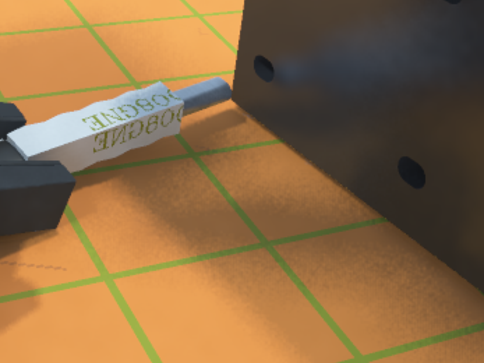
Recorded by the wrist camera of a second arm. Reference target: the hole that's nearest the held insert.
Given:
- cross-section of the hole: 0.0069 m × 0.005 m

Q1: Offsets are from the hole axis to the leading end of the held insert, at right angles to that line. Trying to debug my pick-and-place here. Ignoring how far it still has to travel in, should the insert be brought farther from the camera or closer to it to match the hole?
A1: Closer
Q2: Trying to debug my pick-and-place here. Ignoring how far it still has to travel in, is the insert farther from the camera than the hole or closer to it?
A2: Farther
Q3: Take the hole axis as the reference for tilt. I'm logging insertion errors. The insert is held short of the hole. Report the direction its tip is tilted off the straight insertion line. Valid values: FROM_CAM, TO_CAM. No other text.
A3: FROM_CAM
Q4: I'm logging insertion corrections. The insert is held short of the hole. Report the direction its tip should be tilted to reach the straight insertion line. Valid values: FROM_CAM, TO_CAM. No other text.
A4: TO_CAM
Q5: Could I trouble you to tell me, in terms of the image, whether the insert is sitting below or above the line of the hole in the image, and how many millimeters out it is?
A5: Below, 2 mm
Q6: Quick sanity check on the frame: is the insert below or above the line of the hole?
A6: Below
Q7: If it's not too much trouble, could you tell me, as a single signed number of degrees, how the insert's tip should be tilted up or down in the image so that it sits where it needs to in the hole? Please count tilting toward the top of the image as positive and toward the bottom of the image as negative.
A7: -5°
